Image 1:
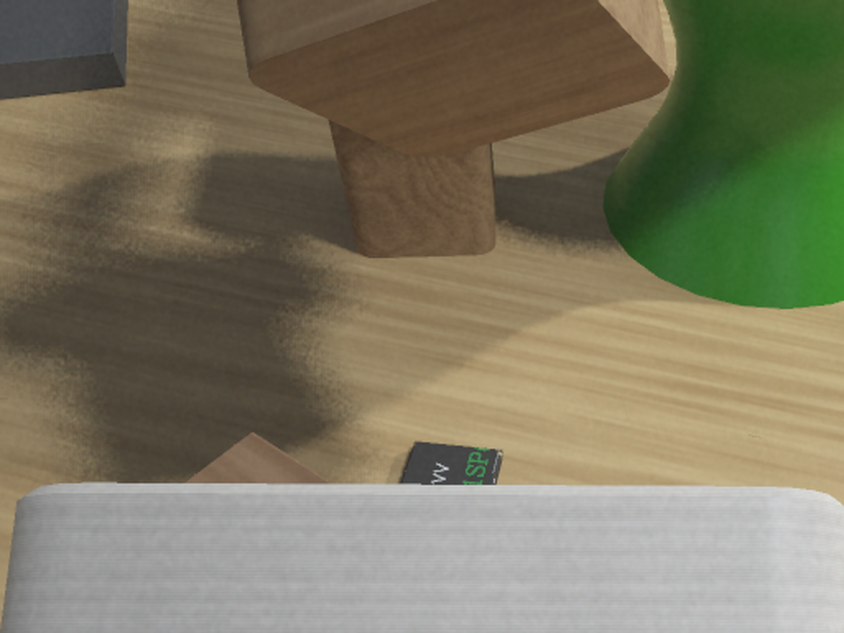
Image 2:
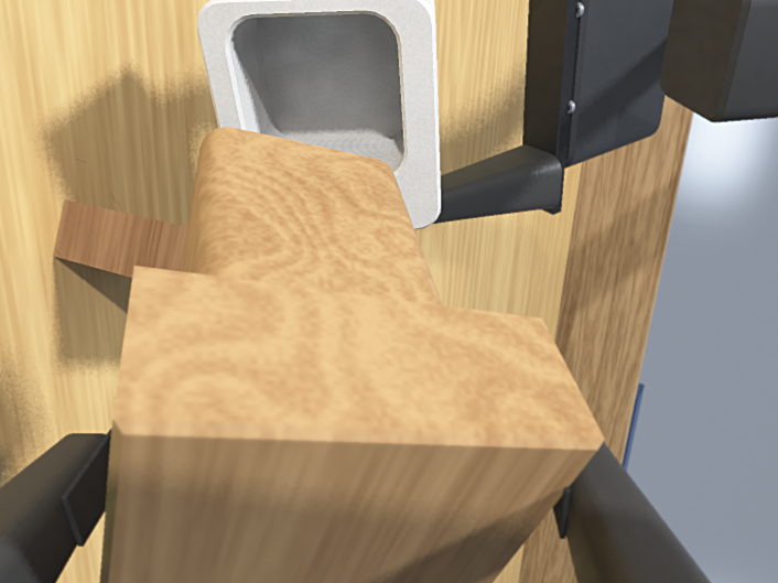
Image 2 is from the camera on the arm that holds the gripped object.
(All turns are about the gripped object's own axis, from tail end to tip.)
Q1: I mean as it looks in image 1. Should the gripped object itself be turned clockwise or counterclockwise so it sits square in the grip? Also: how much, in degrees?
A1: 21 degrees clockwise
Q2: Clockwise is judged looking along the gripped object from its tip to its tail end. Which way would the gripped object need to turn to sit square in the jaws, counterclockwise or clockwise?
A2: clockwise
